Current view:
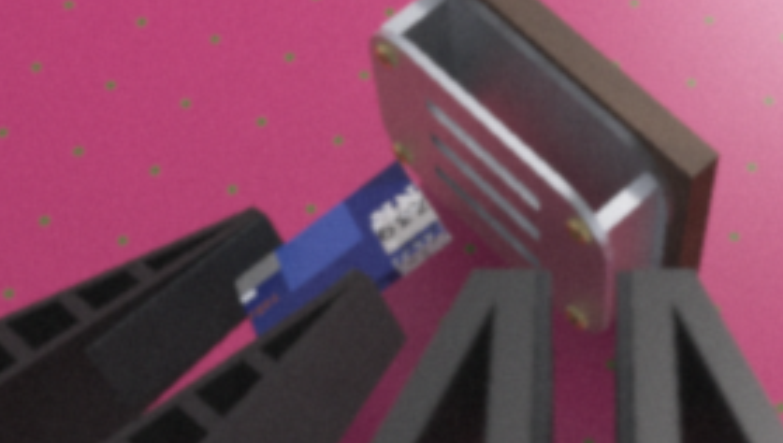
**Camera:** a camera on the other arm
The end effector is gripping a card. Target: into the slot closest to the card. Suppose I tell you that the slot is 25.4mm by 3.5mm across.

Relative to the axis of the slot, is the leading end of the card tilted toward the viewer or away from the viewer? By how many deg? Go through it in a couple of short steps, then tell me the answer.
If it were straight, the card would be seen about 74° from end-on
It's seen about 93° from end-on
Its rear end leans 93 - 74 = 19° away from the viewer, so its leading end points toward the viewer
Final answer: 19° toward

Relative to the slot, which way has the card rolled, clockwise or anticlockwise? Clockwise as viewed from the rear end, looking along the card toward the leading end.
anticlockwise

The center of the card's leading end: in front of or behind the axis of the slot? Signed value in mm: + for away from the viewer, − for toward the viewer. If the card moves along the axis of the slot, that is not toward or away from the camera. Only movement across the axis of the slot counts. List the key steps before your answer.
Leading end at (423, 197), slot at (481, 153)
Gap along the axis ≈ 12.0 mm
Pushed straight in, it lands at (481, 150)
Its miss has a component of 2.0 px toward the viewer
Scale that way ≈ 2.07 px/mm
Offset = 2.0 / 2.07 = 1.0 mm
Final answer: -1.0
